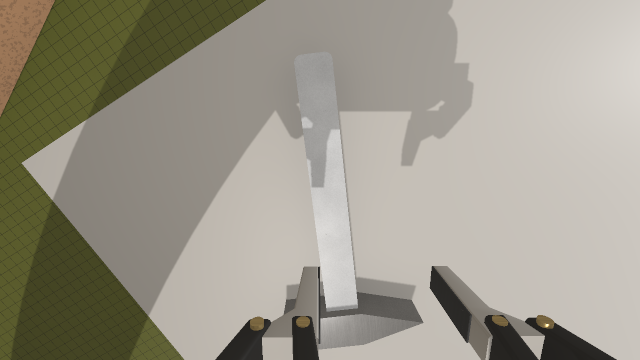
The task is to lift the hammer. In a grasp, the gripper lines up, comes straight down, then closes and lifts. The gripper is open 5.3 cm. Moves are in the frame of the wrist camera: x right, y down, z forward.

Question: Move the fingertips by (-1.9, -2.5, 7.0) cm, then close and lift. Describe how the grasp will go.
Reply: It swings in the fingers, since they grip too far from its center of mass.
